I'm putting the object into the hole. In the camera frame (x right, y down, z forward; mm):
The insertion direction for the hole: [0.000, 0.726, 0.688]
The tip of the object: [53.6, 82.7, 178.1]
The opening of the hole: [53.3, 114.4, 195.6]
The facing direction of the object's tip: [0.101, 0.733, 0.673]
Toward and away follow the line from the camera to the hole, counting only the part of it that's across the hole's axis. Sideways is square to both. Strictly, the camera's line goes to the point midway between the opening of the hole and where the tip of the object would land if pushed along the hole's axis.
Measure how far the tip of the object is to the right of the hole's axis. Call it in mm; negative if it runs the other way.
-5.4

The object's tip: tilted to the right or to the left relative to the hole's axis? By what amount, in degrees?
5.1 degrees right

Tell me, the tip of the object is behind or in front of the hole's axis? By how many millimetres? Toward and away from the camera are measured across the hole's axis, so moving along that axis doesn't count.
7.4 mm behind
